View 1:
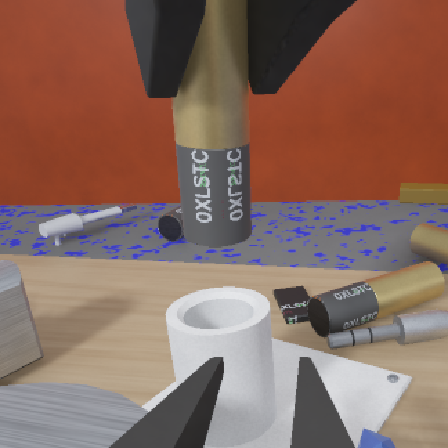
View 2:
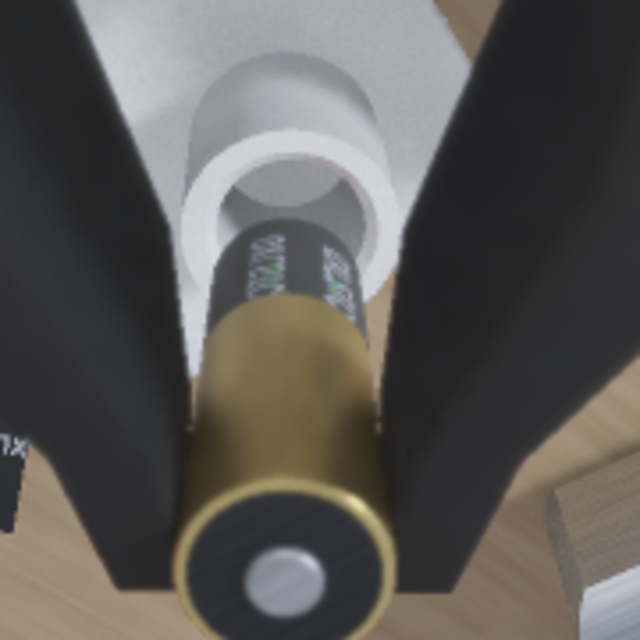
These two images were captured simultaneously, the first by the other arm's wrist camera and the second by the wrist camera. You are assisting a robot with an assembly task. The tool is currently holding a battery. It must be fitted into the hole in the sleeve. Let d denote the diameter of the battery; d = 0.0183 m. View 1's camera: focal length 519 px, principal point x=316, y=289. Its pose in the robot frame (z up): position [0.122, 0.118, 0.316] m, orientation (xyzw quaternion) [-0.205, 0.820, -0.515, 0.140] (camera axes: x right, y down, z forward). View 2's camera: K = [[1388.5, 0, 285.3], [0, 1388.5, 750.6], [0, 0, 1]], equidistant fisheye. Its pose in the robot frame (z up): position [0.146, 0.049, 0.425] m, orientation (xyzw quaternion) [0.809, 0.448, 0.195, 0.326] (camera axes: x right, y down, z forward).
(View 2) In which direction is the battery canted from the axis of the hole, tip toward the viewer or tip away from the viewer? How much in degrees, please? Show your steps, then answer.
Tip at x=286, y=287
50 mm back along its center line: x=285, y=487
If it were straight, that would be at x=299, y=520
The difference has a component of 32.6 px toward the viewer
At about 8.93 px/mm, that's 32.6 / 8.93 = 3.7 mm
Its back end leans asin(3.7 / 50) = 4° that way, so its tip points away from the viewer
Answer: Away, 4°
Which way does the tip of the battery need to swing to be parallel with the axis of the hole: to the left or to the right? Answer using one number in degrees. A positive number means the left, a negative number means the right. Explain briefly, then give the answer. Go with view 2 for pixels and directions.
Tip at x=286, y=287
50 mm back along its center line: x=285, y=487
If it were straight, that would be at x=299, y=520
The difference has a component of 12.0 px to the left
At about 10.9 px/mm, that's 12.0 / 10.9 = 1.1 mm
Its back end leans asin(1.1 / 50) = 1° that way, so its tip points to the right
Answer: 1
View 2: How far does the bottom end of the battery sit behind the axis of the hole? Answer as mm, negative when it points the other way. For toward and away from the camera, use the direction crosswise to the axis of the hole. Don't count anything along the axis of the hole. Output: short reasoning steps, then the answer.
View 2: tip at x=286, y=287, hole at x=291, y=232
View 1: tip at x=217, y=234, hole at x=218, y=308
Let g be the gap along the axis, d the offset away from view 2's camera, and s the offset to the right in view 2
s ≈ -1.1 mm
In view 2 it looks 6.7 mm out along the axis: 0.4 g + 0.92 d + 0.01 s = 6.7
In view 1 it looks 20.3 mm out along the axis: 0.89 g + 0.42 d - 0.16 s = 20.3
Solving: g = 24.1 mm, d = -3.2 mm
Answer: -3.2
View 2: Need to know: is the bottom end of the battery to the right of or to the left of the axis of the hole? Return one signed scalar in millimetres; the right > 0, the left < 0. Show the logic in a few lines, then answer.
Tip at x=286, y=287, hole at x=291, y=232
Gap along the axis ≈ 24.1 mm
Pushed straight in, it lands at x=281, y=212
Its miss has a component of 8.0 px to the left
Scale that way ≈ 7.3 px/mm
Offset = 8.0 / 7.3 = 1.1 mm
Answer: -1.1
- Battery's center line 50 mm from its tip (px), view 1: x=207, y=30
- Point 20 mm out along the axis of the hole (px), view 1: x=211, y=245
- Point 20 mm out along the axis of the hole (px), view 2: x=295, y=294
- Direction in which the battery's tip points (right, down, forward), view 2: [0.00, -0.65, 0.76]
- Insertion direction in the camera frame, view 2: [-0.02, -0.70, 0.71]
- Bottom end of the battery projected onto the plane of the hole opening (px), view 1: x=226, y=311
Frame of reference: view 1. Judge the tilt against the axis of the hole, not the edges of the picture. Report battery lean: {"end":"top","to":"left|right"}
{"end":"top","to":"right"}
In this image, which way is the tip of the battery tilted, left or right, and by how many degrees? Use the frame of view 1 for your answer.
Left, 3 degrees
